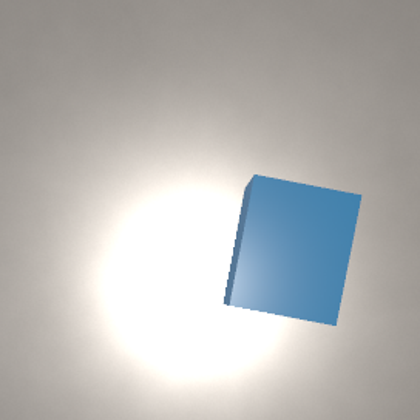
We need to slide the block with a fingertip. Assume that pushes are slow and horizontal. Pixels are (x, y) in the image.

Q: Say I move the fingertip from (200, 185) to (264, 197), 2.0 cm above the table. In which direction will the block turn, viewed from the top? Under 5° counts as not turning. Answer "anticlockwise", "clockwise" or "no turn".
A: clockwise
